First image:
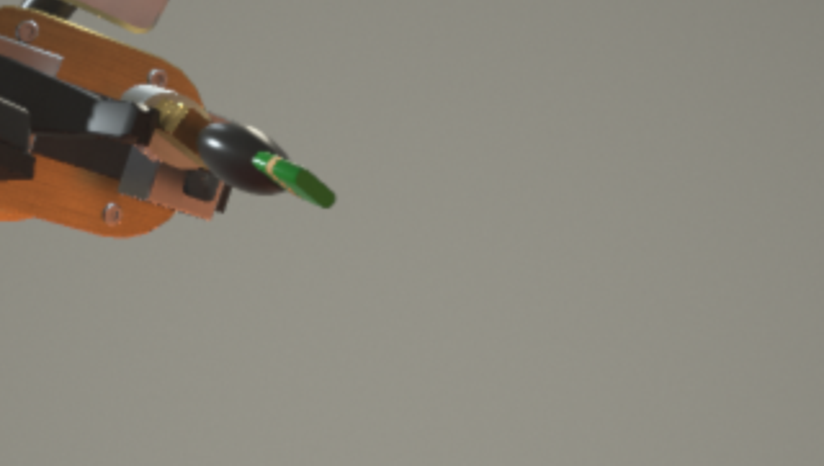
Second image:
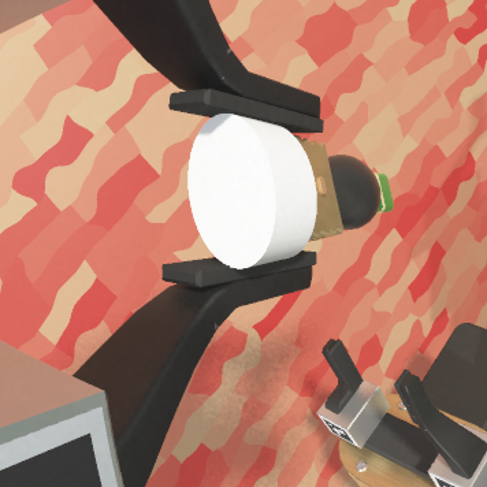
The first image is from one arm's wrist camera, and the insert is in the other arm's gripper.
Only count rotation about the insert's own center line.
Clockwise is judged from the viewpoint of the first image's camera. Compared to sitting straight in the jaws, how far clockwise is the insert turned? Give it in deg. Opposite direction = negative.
+17

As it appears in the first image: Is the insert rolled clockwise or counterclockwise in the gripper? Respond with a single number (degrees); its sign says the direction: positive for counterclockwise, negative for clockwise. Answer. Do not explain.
-17

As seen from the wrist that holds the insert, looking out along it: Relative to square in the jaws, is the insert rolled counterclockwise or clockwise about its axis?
Counterclockwise

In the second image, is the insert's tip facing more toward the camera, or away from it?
Away

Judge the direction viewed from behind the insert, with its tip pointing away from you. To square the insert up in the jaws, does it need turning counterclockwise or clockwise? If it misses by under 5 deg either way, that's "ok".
Clockwise
